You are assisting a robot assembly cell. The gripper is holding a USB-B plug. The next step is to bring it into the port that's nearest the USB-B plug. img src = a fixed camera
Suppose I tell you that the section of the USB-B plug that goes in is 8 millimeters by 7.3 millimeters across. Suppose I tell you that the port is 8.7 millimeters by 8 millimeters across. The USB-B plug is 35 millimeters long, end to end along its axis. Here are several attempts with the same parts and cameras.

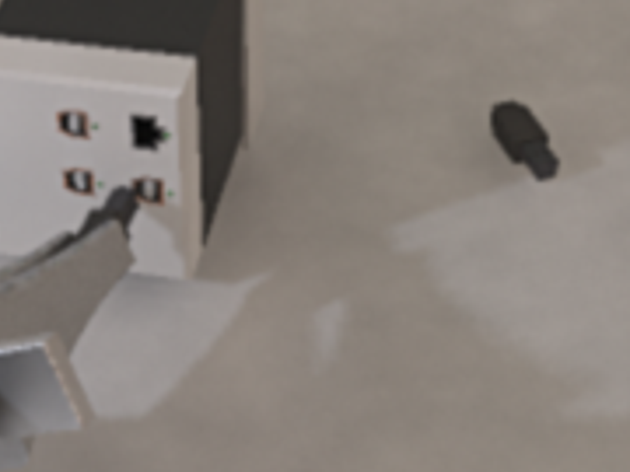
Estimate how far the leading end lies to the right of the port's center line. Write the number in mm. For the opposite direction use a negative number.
-6

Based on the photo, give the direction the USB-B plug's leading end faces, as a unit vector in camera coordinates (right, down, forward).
[0.38, -0.70, 0.61]

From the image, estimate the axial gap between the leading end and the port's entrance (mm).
4 mm

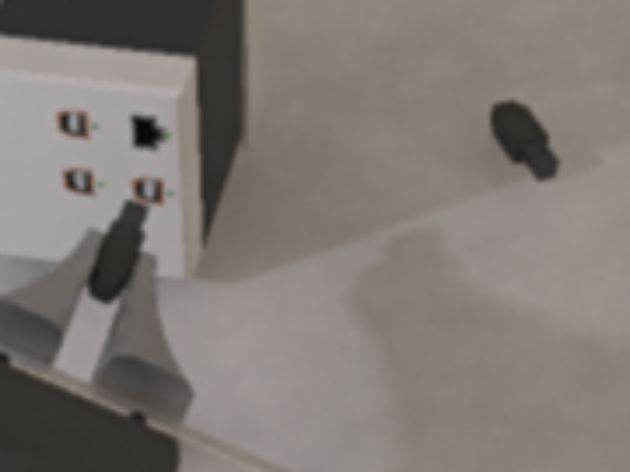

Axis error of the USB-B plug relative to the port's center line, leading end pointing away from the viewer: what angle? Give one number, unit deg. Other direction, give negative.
0

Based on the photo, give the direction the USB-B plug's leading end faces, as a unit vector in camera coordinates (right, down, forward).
[0.27, -0.67, 0.69]

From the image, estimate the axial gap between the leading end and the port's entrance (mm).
15 mm

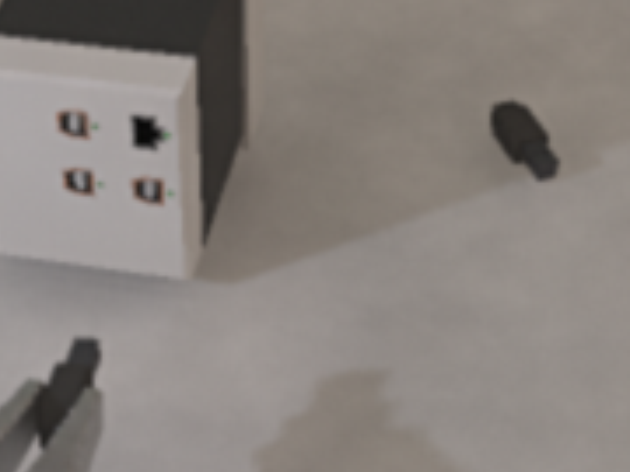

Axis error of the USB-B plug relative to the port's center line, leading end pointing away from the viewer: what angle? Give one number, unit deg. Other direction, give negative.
0

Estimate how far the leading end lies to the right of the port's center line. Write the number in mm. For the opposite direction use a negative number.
0

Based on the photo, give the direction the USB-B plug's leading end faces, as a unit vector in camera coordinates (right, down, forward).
[0.27, -0.67, 0.69]

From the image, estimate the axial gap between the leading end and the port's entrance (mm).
66 mm

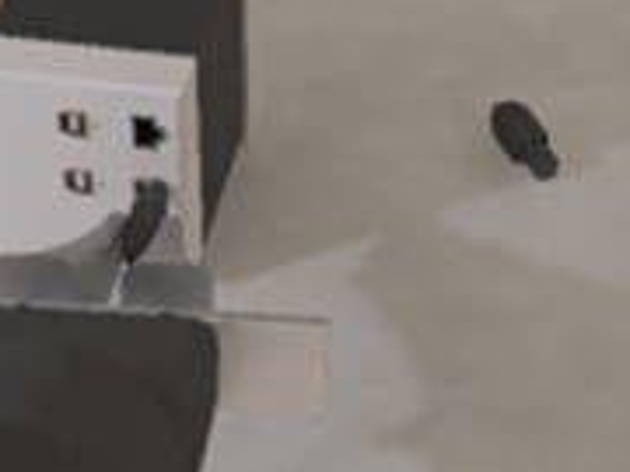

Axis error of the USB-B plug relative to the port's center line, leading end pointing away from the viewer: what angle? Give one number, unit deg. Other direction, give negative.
+8

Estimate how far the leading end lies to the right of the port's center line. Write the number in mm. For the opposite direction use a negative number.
+2

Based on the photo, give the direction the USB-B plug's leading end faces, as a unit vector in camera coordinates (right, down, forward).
[0.16, -0.60, 0.79]

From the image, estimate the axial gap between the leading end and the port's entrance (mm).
2 mm

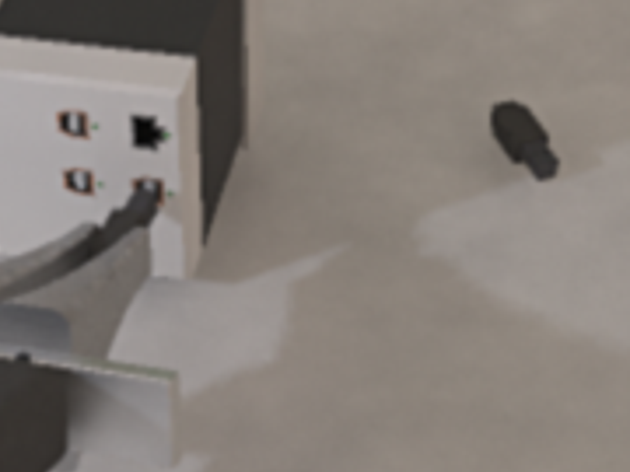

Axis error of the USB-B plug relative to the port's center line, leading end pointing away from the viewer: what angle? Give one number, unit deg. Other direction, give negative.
-2

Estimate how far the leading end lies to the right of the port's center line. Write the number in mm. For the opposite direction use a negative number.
0

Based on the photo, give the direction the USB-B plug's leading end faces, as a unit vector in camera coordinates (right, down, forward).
[0.38, -0.65, 0.66]

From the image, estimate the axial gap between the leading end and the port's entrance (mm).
4 mm

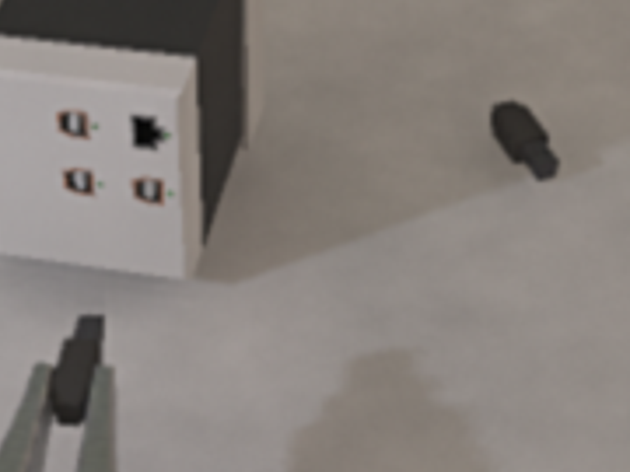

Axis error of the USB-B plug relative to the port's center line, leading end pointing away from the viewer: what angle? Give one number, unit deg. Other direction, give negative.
+4

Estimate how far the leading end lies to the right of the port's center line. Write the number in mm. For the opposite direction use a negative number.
-1

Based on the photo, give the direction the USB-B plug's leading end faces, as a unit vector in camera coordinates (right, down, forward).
[0.18, -0.65, 0.74]

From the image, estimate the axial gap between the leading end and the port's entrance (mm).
61 mm

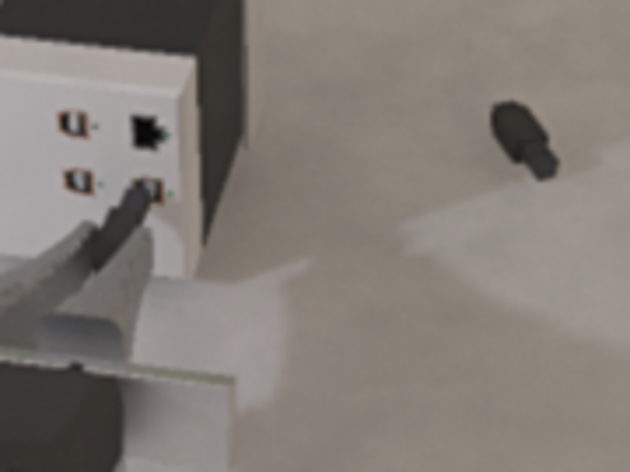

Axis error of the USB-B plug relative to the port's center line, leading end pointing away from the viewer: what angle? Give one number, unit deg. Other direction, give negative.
0

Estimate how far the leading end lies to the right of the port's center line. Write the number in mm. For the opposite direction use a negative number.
-2

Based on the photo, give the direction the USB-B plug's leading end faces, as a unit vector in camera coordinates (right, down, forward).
[0.29, -0.67, 0.68]

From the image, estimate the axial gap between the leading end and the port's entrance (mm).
1 mm
